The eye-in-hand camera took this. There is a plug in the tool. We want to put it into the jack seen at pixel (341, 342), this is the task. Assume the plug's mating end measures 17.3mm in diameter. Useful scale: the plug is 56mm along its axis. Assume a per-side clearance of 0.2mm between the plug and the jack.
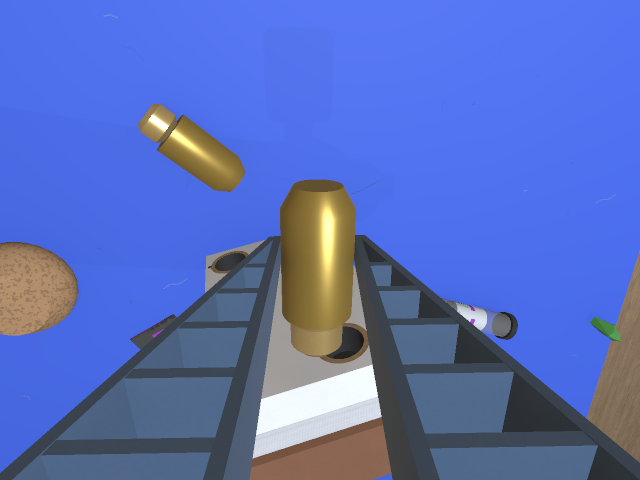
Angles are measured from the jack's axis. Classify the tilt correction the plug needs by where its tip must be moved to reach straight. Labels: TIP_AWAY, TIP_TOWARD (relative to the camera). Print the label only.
TIP_AWAY
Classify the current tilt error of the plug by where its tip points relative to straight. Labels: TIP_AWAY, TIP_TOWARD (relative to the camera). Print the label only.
TIP_TOWARD
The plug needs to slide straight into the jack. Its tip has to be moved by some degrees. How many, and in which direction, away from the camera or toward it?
7.3 degrees, away from the camera.
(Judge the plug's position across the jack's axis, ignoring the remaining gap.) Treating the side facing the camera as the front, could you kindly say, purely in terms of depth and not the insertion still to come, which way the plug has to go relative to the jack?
Toward the back
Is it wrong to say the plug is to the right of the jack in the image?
Yes
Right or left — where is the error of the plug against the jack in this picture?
Left
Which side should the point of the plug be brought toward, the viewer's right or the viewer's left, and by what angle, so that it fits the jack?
The viewer's right, 12.8°
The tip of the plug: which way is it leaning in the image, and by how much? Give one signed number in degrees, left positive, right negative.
12.8°
